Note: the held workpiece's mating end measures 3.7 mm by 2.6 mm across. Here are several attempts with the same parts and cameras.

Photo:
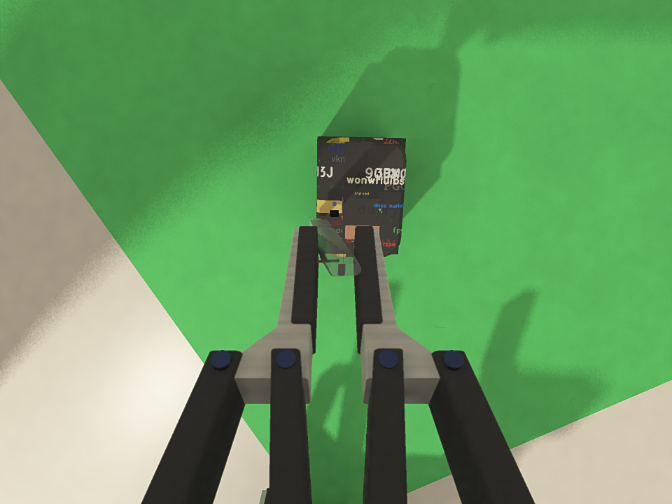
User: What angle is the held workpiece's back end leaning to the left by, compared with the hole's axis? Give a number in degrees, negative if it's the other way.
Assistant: -9
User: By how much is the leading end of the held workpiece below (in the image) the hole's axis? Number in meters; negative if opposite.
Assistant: +0.0029
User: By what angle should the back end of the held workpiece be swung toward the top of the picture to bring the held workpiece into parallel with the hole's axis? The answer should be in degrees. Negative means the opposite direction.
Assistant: +1
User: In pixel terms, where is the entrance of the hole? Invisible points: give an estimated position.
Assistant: (334, 213)
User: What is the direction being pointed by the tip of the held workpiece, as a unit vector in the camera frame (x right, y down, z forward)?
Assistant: [-0.16, -0.28, 0.95]
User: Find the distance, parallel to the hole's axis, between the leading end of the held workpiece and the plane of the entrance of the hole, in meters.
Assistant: Unclear from nearly end-on: about 0.0000 to 0.0180 m. A look from the side would settle it.

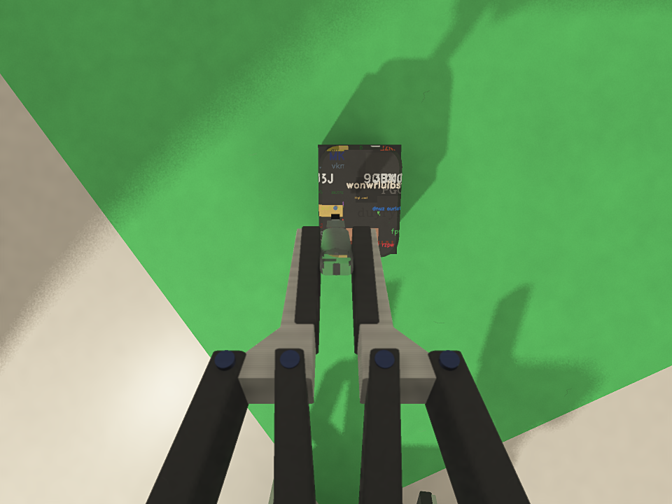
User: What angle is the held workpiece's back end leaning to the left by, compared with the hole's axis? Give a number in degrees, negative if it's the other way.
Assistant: 0
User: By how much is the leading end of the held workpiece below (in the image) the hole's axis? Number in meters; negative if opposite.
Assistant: 0.0000
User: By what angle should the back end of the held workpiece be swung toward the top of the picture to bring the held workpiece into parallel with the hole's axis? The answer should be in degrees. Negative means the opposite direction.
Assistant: 0
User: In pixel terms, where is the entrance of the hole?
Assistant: (335, 217)
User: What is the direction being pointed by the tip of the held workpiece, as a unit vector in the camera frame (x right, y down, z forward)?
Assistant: [0.00, -0.27, 0.96]
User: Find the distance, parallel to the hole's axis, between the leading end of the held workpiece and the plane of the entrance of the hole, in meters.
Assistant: Unclear from nearly end-on: about 0.0090 to 0.0290 m. A look from the side would settle it.
